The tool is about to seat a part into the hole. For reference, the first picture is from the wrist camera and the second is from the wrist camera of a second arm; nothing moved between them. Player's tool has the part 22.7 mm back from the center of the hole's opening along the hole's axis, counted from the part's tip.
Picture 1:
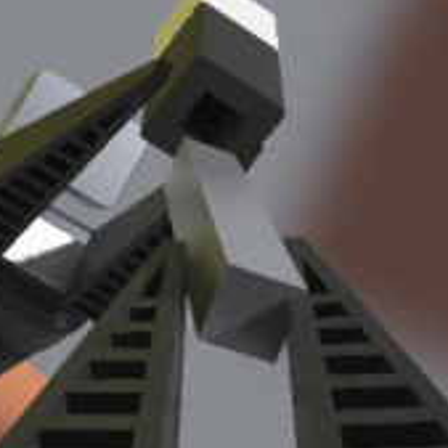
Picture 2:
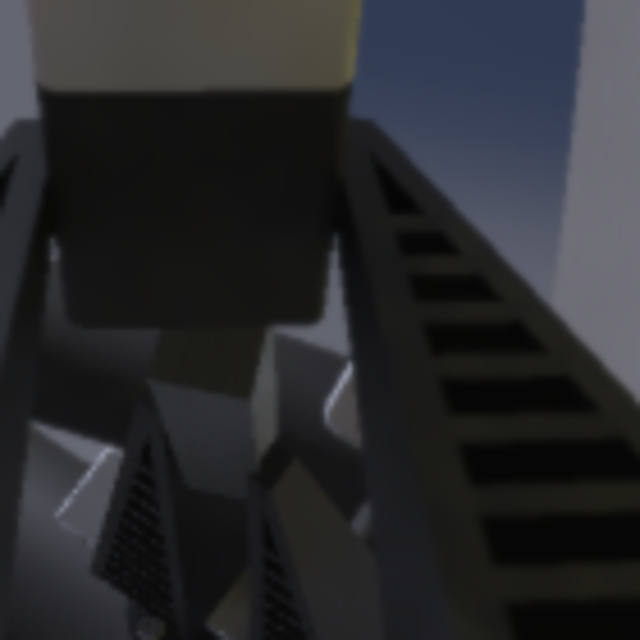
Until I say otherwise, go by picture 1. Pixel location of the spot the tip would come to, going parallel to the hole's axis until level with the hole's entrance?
[201, 124]

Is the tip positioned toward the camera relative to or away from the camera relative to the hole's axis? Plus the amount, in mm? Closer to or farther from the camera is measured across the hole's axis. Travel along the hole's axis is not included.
Away, 0.5 mm

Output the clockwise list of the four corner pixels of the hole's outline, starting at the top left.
[205, 89], [249, 117], [218, 156], [175, 129]

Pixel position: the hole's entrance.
[212, 123]

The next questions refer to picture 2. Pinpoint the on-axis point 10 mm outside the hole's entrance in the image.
[194, 267]

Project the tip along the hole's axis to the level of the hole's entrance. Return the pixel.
[212, 231]

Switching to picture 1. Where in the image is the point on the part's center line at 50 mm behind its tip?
[225, 242]

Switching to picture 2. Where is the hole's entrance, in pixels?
[194, 216]

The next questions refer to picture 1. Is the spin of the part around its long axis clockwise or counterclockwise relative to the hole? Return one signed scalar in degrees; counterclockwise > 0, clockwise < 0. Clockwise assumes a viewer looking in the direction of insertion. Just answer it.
13

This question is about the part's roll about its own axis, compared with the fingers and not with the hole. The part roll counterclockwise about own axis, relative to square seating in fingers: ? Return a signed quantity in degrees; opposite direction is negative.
-23

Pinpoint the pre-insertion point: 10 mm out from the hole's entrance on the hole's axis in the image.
[211, 142]

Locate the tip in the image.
[199, 171]

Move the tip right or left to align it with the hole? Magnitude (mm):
Right, 2.4 mm

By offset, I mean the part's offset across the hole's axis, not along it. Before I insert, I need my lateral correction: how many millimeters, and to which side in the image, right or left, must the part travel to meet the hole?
2.4 mm, right

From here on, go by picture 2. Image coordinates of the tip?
[211, 339]

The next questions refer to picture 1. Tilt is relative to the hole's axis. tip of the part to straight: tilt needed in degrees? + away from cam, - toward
-14°

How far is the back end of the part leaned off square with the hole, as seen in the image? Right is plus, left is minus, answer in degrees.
6°

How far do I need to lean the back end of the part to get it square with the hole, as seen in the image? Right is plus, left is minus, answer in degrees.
-6°

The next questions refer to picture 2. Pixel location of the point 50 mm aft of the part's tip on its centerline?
[225, 421]
